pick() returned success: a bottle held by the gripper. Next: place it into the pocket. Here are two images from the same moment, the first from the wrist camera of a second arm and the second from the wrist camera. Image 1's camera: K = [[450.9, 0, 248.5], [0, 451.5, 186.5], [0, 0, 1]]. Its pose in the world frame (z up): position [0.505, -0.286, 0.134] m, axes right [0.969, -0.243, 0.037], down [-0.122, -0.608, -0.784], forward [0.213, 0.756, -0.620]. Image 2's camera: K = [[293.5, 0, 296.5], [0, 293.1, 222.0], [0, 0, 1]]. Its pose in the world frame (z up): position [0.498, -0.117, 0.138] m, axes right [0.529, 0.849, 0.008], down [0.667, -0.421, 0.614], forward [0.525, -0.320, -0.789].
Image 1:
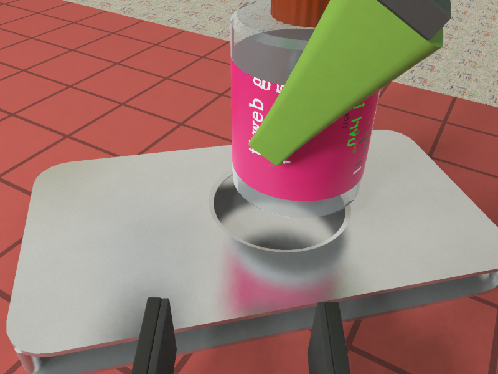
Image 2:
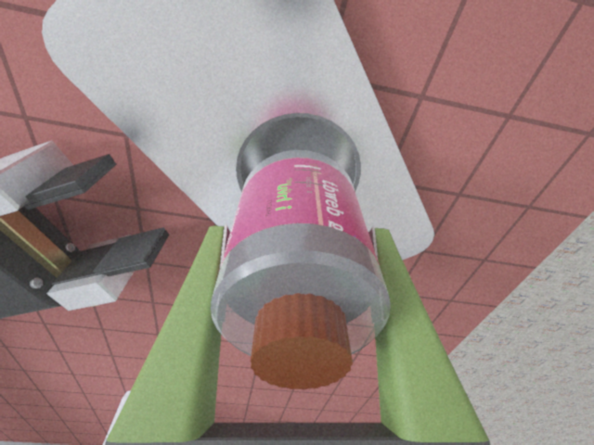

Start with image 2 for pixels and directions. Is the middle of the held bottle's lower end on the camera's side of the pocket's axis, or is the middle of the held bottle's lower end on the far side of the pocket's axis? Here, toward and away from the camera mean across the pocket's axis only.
Far side
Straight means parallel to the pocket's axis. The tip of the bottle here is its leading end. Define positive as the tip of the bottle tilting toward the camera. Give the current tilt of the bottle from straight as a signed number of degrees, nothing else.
-2
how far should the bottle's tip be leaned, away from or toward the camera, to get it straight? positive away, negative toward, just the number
-2°
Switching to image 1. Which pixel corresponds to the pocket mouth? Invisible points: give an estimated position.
(279, 200)
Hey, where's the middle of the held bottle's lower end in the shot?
(295, 179)
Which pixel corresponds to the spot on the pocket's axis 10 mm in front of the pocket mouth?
(281, 181)
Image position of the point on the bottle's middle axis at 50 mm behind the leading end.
(306, 56)
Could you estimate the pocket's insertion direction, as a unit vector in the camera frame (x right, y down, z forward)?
[-0.04, 0.78, 0.62]
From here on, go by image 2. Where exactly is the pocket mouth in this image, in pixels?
(298, 176)
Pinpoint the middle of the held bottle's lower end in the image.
(298, 200)
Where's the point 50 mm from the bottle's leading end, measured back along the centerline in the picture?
(299, 285)
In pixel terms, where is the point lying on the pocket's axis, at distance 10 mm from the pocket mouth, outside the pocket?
(298, 186)
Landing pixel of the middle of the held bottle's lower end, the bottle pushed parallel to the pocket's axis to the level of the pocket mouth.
(298, 186)
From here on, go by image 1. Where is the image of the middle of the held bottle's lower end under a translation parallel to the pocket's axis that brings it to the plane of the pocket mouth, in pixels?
(292, 203)
